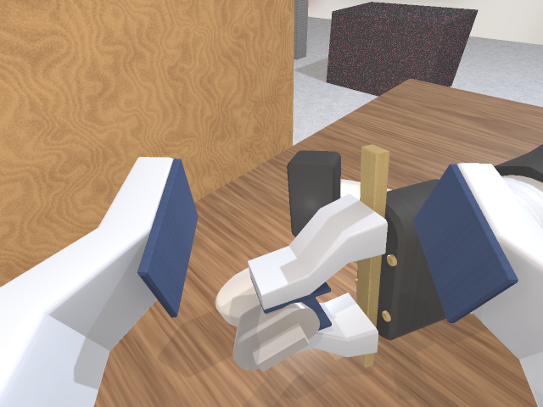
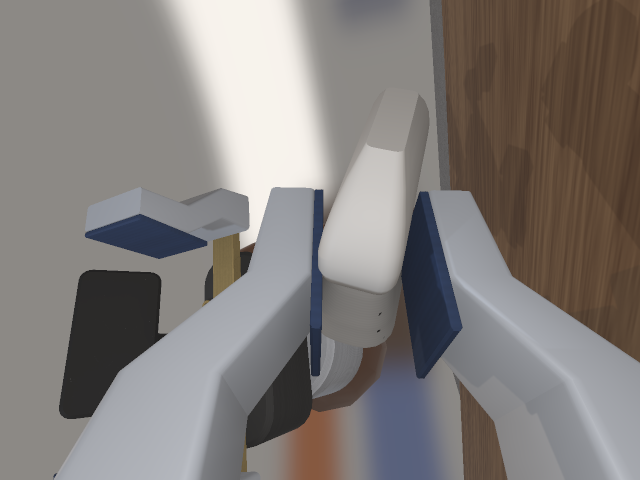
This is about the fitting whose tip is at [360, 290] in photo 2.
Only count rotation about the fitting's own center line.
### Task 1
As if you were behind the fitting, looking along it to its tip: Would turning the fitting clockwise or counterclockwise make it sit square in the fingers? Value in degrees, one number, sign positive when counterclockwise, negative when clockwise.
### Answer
16.2

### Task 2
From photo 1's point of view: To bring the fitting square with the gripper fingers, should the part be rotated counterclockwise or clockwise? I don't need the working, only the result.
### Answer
clockwise
